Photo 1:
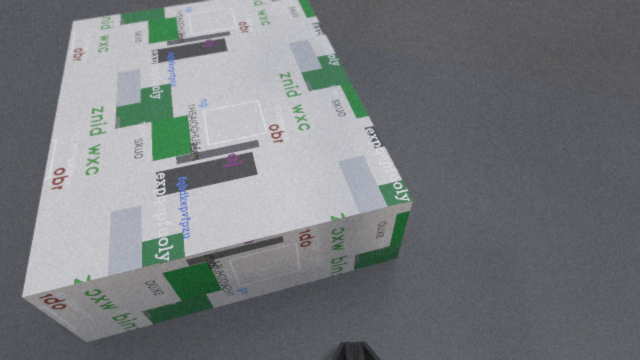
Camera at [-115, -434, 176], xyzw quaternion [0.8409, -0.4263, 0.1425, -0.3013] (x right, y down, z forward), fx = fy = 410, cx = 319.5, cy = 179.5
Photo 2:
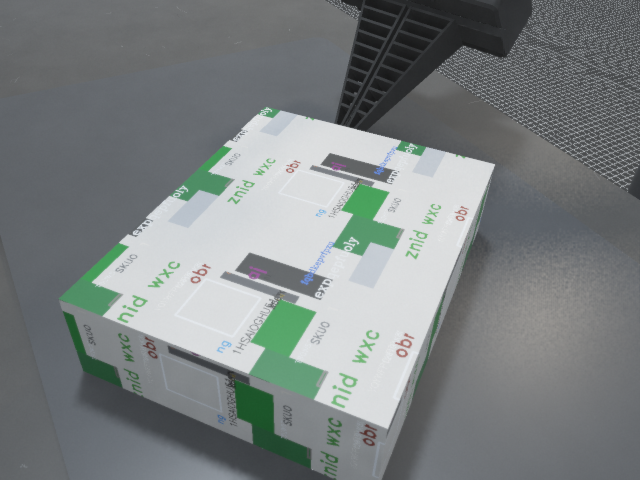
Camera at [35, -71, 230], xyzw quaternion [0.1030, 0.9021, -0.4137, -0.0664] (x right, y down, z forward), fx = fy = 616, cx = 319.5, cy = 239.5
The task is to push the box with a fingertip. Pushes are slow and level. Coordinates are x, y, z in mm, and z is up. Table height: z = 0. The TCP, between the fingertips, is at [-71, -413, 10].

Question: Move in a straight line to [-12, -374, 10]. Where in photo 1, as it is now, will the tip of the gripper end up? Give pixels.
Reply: [354, 203]

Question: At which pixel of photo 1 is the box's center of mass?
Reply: [216, 126]

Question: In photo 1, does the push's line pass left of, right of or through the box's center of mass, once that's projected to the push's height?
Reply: Right of it

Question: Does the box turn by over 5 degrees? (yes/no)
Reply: yes

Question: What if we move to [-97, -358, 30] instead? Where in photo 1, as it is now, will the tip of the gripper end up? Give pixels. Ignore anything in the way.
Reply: [191, 303]

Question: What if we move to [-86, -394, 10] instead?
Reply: [291, 353]
